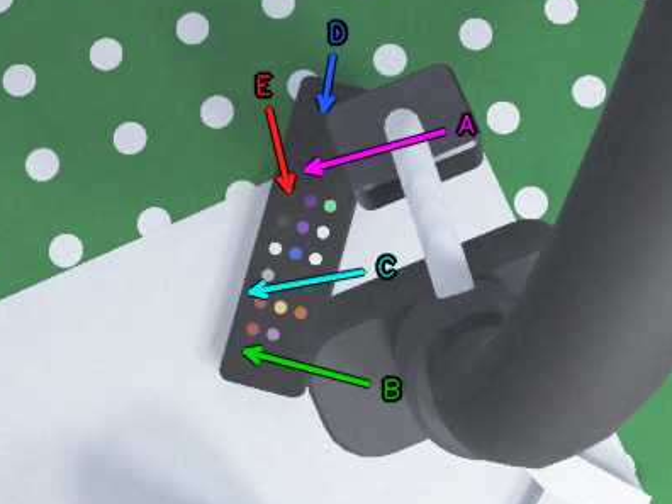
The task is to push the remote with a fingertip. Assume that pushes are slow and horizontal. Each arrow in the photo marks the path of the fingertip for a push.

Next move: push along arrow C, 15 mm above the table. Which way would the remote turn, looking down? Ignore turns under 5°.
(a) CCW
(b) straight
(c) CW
c
